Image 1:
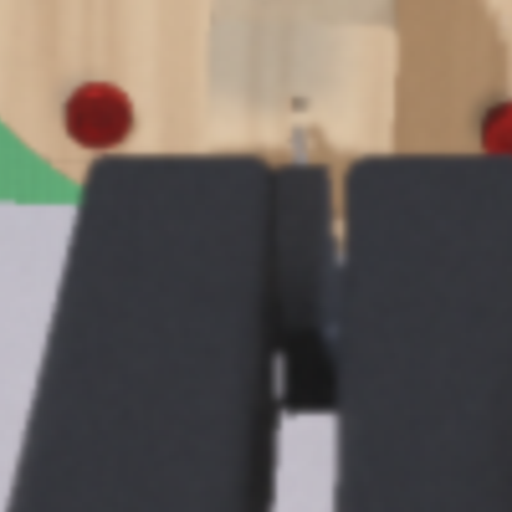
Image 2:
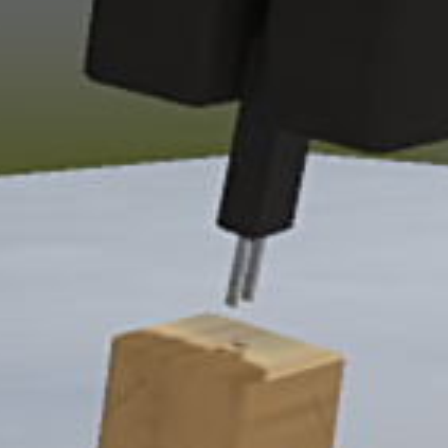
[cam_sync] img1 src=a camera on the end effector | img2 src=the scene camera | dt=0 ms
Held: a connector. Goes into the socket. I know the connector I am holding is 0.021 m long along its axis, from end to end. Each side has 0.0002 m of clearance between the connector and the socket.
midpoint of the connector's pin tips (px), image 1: (298, 145)
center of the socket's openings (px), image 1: (299, 122)
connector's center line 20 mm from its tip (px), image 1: (313, 359)
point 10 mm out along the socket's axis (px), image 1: (293, 212)
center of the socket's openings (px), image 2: (229, 347)
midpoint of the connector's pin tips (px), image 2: (239, 302)
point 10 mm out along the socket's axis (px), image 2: (247, 218)
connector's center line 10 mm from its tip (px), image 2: (264, 177)
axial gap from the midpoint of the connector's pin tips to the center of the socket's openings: 3.4 mm
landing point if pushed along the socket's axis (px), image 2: (233, 346)
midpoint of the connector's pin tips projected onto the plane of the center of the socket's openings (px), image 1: (300, 116)
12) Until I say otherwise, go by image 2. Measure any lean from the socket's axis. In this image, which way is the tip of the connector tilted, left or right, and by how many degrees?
Left, 3.4 degrees
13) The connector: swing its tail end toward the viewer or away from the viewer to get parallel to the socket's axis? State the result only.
away
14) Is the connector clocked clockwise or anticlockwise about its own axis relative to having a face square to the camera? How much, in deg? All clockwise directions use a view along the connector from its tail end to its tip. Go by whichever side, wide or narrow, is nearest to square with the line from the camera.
Hard to tell from this view: probably between 46.0 degrees clockwise and 12.0 degrees clockwise. A closer look or another angle would help.
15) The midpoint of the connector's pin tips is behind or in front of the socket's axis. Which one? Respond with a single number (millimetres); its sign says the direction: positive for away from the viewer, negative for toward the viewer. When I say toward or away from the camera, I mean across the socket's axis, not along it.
0.4
